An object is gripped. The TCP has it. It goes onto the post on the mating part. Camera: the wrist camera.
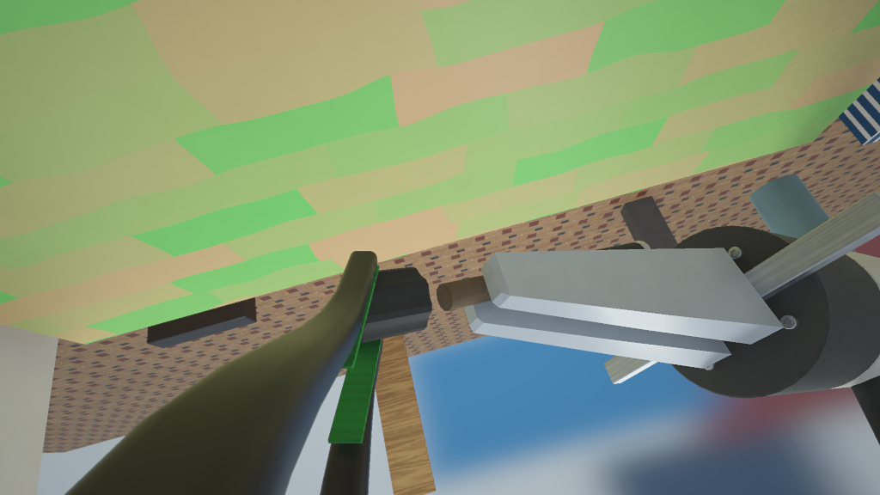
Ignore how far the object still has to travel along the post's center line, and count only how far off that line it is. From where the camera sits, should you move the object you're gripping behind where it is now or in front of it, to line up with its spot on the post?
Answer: In front
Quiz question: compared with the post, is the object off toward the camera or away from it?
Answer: Away from it
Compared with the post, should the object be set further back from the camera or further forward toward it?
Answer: Further forward
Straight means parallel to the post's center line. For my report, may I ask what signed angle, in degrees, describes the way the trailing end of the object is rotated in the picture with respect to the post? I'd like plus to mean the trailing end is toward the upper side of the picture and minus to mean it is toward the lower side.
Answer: +2.8°
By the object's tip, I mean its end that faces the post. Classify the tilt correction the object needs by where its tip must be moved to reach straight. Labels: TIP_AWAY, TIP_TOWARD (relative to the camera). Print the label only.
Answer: TIP_TOWARD
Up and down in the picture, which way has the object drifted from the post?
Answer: Up
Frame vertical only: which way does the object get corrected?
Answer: Toward the bottom
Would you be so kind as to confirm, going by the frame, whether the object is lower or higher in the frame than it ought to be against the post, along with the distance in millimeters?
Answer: Higher, 1 mm
